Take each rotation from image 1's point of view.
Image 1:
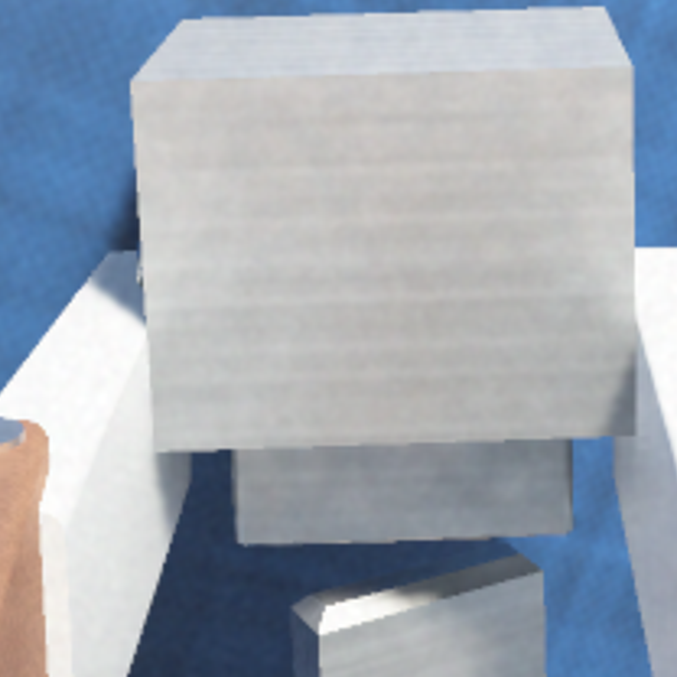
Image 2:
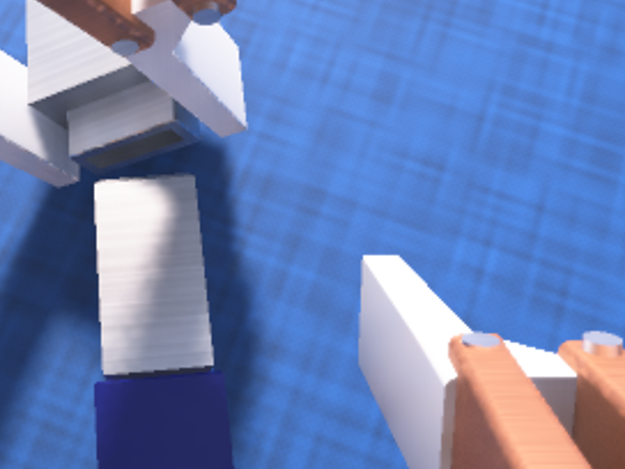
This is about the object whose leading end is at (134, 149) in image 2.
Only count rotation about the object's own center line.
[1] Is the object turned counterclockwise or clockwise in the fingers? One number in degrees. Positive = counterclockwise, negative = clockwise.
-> 0
